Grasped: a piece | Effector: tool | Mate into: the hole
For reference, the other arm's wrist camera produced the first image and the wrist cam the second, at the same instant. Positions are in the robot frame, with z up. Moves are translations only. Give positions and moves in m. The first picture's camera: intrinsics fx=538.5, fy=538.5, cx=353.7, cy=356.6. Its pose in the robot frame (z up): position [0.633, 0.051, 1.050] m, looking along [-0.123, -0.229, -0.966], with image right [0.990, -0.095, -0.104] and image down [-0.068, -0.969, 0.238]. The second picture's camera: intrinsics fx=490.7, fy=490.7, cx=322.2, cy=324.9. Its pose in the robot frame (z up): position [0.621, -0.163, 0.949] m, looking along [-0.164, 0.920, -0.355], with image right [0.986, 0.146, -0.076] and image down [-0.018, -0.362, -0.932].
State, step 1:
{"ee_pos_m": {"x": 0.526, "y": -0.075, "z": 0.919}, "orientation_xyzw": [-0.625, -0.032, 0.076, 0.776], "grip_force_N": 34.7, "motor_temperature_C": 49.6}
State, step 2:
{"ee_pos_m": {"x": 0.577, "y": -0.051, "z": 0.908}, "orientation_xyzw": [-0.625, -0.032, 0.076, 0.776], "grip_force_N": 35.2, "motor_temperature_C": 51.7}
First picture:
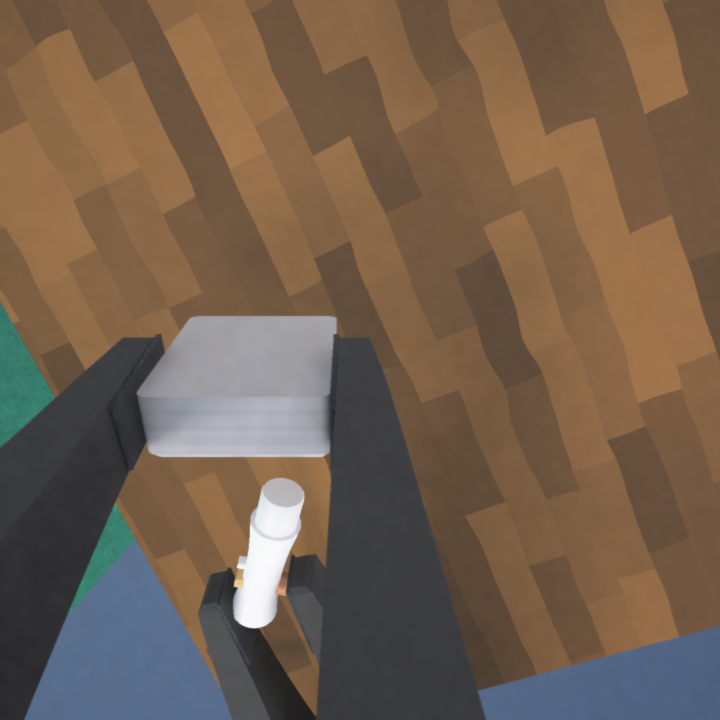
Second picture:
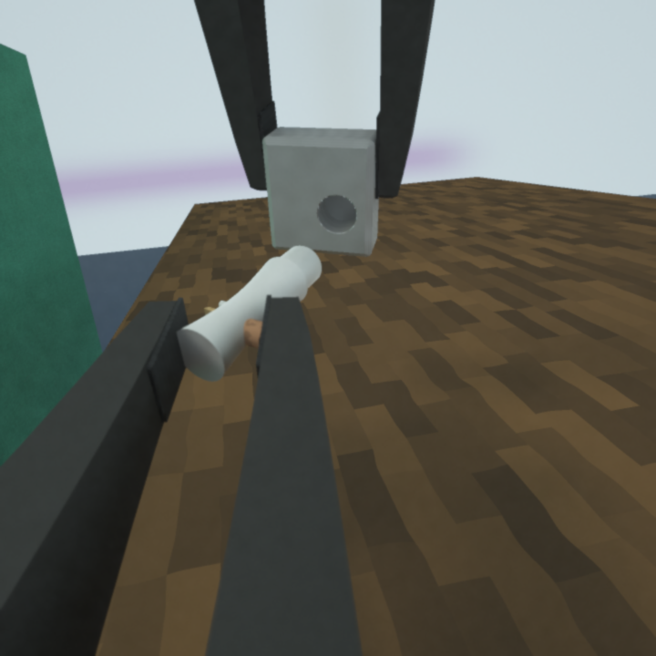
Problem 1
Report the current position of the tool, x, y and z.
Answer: {"x": 0.577, "y": -0.051, "z": 0.908}
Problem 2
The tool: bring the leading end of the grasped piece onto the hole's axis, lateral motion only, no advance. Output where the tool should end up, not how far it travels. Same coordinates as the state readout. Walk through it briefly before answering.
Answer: Now at {"x": 0.577, "y": -0.051, "z": 0.908}
Move by {"x": 0.003, "y": -0.001, "z": 0.003}
x: 0.577 + 0.003 = 0.580
y: -0.051 - 0.001 = -0.052
z: 0.908 + 0.003 = 0.911
Final answer: {"x": 0.580, "y": -0.052, "z": 0.911}
